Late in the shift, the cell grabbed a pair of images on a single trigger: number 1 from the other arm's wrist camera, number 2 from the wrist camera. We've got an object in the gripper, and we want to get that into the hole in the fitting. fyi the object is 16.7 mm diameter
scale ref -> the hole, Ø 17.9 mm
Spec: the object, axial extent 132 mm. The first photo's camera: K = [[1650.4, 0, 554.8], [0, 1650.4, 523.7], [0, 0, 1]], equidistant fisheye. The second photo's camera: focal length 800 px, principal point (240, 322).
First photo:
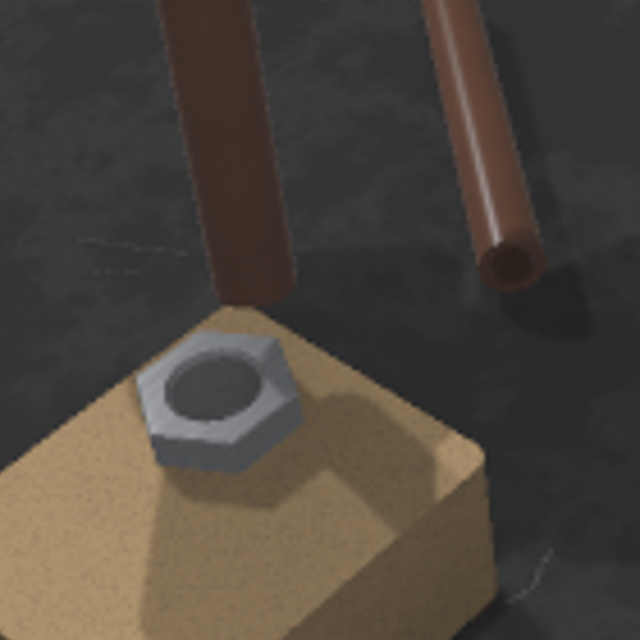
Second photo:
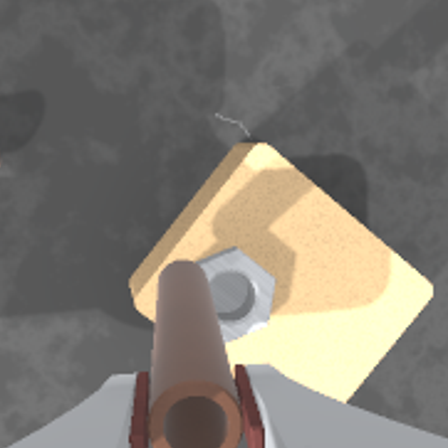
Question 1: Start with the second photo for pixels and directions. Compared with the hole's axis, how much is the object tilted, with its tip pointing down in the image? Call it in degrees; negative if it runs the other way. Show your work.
Tip at (183, 284)
50 mm back along its center line: (186, 318)
If it were straight, that would be at (203, 316)
The difference has a component of 1.6 px down in the image
At about 3.58 px/mm, that's 1.6 / 3.58 = 0.4 mm
Its rear end leans asin(0.4 / 50) = 0° that way
Answer: 0
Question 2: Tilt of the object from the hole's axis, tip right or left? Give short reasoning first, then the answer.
Tip at (183, 284)
50 mm back along its center line: (186, 318)
If it were straight, that would be at (203, 316)
The difference has a component of 17.3 px left
At about 3.67 px/mm, that's 17.3 / 3.67 = 4.7 mm
Its rear end leans asin(4.7 / 50) = 5° that way, so its tip points right
Answer: right
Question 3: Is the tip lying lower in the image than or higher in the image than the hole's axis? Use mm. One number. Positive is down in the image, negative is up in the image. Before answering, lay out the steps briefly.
Tip at (183, 284), hole at (231, 297)
Gap along the axis ≈ 10.1 mm
Pushed straight in, it lands at (179, 278)
Its miss has a component of 20.3 px up in the image
Scale that way ≈ 2.82 px/mm
Offset = 20.3 / 2.82 = 7.2 mm
Answer: -7.2
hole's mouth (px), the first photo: (214, 384)
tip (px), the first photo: (255, 283)
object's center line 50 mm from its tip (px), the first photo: (214, 60)
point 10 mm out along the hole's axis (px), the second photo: (236, 303)
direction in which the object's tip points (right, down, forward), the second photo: [-0.09, -0.23, 0.97]
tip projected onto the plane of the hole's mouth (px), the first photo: (263, 321)
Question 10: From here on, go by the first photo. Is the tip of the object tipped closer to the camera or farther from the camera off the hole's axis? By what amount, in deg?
closer, 5 degrees
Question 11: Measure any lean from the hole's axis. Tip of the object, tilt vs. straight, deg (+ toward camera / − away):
5°
